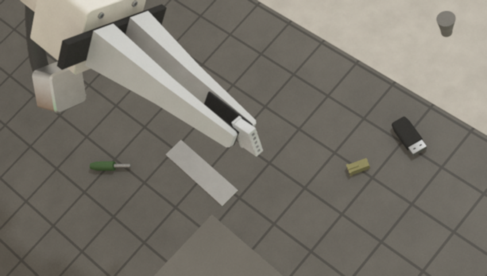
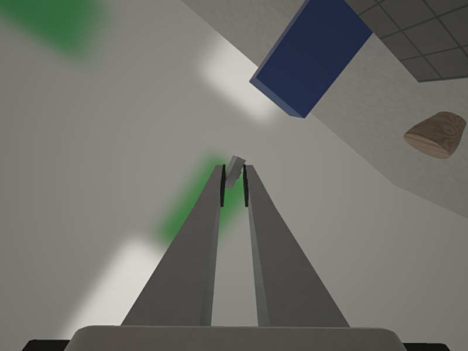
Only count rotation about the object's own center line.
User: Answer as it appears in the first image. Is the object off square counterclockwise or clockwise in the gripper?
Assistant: Counterclockwise

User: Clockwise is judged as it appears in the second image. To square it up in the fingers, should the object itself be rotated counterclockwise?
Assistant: Yes

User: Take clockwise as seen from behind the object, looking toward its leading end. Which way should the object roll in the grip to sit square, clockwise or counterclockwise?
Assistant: Counterclockwise

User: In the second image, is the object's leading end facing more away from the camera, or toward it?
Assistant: Away

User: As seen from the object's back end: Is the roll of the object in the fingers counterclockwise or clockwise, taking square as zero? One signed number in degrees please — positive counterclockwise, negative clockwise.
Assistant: -27
